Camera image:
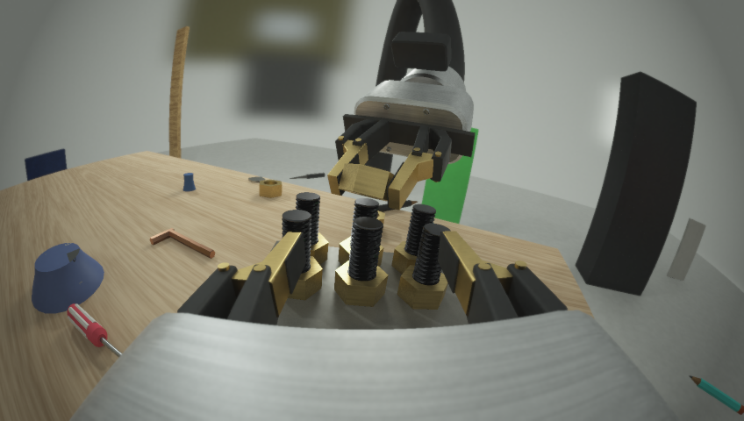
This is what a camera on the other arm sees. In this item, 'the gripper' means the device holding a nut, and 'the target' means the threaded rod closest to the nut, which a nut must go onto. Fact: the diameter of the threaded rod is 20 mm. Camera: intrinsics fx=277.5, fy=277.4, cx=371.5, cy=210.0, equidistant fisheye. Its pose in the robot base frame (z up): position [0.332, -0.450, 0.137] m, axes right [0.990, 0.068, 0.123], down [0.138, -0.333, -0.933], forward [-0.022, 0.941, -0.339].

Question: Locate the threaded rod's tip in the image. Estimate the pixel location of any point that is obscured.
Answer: (368, 222)

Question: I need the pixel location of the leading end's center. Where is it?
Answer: (365, 195)

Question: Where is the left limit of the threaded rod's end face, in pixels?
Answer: (354, 220)

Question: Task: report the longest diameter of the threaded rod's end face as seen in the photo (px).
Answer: 28 px

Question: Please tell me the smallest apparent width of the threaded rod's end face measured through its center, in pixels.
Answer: 11 px

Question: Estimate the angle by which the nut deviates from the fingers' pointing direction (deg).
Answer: 44°

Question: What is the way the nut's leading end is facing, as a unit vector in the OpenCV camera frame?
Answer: [-0.24, 0.97, 0.02]

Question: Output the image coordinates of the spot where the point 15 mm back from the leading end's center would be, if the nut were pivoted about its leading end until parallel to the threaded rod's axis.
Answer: (368, 173)

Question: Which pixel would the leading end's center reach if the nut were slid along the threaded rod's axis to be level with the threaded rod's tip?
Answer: (363, 216)

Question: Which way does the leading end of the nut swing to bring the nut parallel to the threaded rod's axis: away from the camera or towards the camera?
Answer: Away

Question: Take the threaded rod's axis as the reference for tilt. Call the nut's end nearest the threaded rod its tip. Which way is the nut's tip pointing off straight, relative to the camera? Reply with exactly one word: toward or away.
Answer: toward

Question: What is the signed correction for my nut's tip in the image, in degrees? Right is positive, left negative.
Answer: 7°

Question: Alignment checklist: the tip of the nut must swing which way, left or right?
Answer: right

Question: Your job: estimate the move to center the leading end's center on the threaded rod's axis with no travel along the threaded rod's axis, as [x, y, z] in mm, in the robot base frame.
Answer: [4.2, -9.1, 0.0]

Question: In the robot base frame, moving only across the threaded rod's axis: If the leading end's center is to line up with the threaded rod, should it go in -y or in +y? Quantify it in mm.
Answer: -y, 9.1 mm

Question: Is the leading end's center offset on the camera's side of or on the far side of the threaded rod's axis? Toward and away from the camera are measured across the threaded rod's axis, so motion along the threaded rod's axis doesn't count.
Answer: Far side

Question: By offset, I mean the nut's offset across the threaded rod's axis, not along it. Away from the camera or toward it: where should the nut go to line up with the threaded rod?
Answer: Toward it

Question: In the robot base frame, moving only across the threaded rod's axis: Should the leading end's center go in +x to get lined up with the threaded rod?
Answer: Yes

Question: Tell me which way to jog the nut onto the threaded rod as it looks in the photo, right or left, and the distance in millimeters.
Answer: Right, 3.8 millimeters

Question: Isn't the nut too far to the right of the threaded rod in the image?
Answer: No

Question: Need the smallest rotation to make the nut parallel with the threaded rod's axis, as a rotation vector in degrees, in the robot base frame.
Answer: [19, -6, 0]
